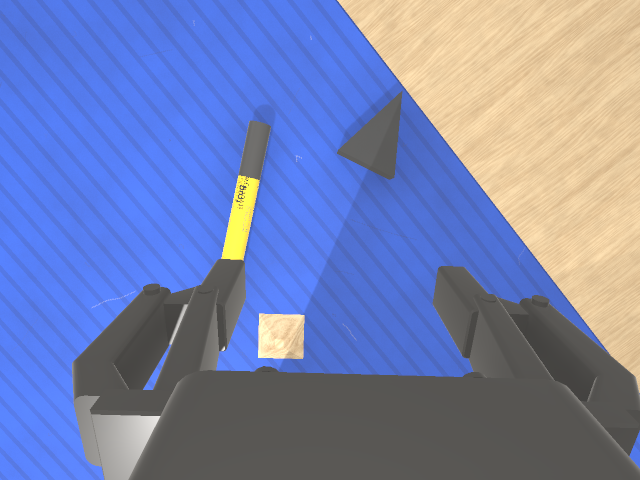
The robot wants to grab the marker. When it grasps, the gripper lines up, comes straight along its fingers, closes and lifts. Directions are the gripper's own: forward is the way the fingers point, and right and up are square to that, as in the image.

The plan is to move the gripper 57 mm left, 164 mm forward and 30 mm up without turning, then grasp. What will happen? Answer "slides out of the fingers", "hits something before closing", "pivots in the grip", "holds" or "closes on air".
holds

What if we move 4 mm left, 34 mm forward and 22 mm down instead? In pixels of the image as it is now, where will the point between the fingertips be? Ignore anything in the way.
(325, 293)

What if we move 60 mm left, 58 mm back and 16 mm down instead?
(88, 452)
